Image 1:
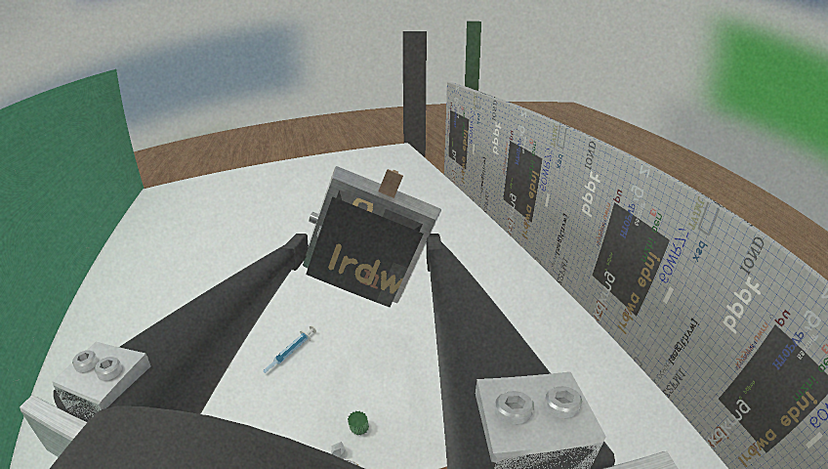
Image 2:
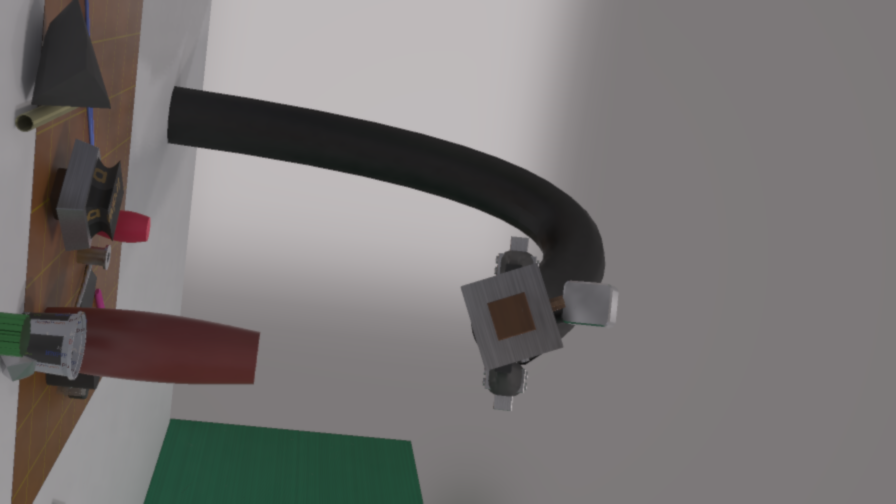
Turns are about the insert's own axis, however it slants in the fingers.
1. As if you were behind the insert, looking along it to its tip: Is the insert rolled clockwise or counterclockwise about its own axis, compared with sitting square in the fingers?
clockwise

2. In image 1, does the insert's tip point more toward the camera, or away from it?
away

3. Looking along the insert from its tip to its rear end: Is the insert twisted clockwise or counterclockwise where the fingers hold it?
counterclockwise

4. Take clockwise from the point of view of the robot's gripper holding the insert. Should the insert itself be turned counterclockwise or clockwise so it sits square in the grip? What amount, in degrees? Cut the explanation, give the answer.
23 degrees counterclockwise
